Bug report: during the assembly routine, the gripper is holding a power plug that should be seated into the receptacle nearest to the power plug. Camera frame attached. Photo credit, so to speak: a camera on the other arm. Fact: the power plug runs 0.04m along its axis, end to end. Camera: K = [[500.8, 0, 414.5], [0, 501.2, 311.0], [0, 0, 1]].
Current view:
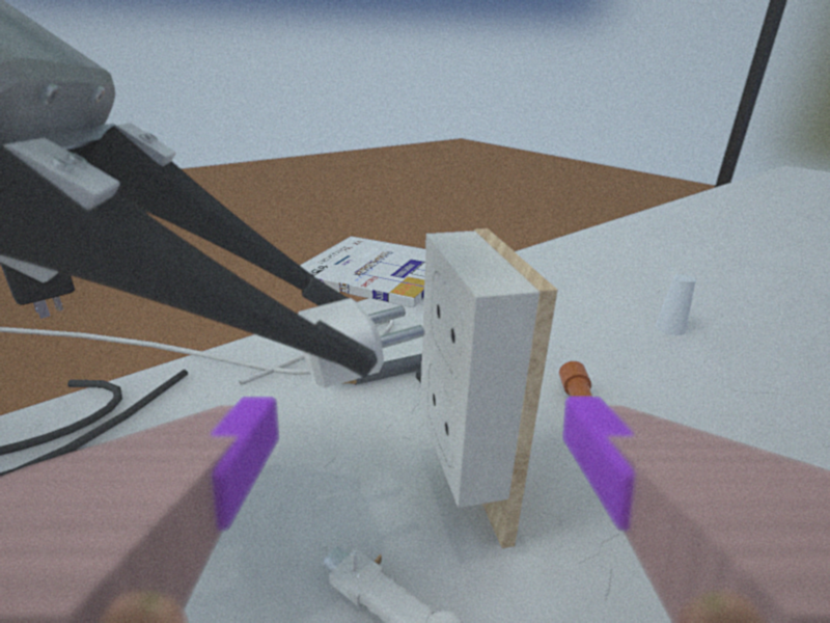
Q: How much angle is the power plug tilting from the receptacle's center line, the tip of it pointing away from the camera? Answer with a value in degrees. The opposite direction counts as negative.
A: 4
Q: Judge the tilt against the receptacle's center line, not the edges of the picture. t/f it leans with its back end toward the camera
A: true
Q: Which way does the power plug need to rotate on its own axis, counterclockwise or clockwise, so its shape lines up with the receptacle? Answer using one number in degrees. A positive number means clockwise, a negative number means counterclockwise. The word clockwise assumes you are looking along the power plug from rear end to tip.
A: 4
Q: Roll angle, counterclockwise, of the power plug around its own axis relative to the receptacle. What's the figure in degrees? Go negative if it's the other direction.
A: 4
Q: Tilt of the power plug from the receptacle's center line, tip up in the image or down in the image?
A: up
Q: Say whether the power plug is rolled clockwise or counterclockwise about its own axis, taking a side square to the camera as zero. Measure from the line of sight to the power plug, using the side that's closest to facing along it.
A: clockwise
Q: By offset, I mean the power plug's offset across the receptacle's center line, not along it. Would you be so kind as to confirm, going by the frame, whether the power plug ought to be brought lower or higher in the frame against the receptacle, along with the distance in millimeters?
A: Lower, 2 mm
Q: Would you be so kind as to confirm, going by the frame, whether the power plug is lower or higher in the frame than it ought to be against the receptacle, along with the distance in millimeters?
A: Higher, 2 mm
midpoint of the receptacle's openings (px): (445, 323)
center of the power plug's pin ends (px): (413, 320)
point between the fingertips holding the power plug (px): (361, 336)
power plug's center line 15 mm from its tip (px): (373, 330)
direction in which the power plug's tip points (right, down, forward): [0.92, -0.25, 0.29]
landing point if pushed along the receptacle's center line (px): (445, 317)
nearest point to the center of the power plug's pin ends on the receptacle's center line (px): (412, 326)
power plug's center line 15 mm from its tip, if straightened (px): (372, 323)
